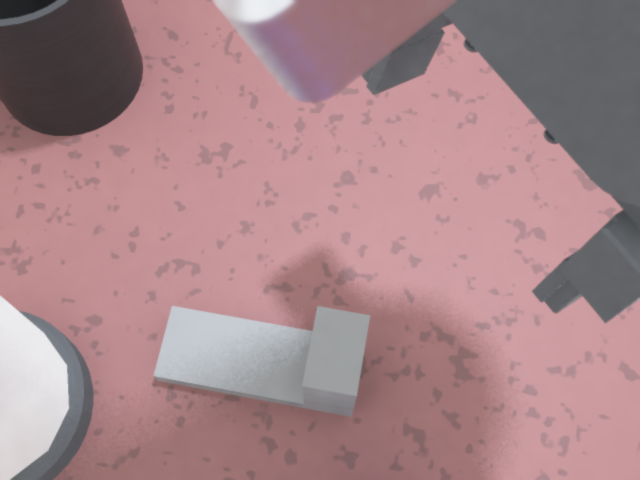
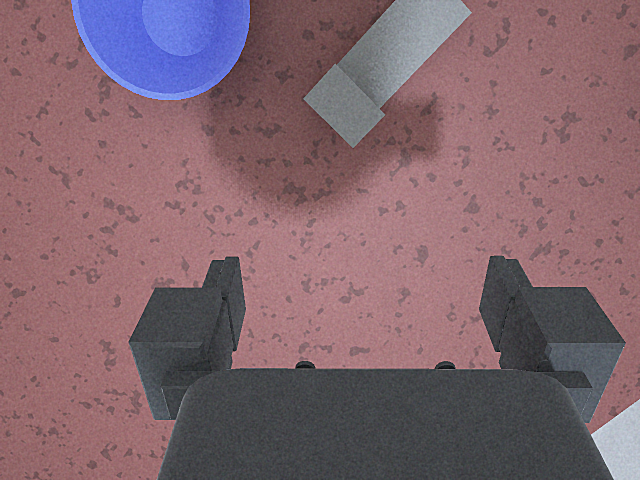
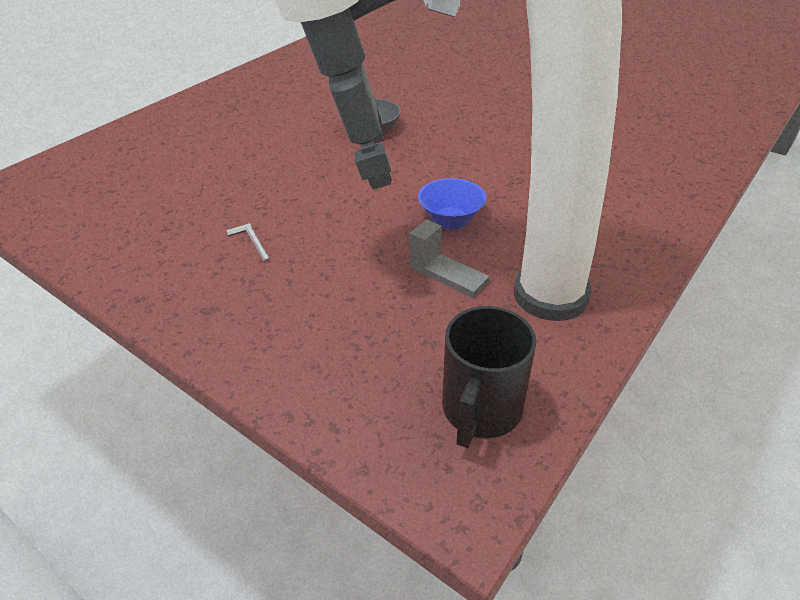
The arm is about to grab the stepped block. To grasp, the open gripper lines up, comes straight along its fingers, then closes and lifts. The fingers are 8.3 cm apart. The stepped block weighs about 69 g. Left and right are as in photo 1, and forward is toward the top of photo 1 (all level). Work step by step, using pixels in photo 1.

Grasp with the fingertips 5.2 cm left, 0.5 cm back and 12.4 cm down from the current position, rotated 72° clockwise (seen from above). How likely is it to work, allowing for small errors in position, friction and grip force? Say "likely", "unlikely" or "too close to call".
Open fingertips: [260, 370] and [369, 237]
Their height above the table: 3.2 cm
Way in: clear.
The fingers overlap it by 2.7 cm from their tips.
They meet a corner or a slope.
That's too steep for friction to hold.
Answer: unlikely
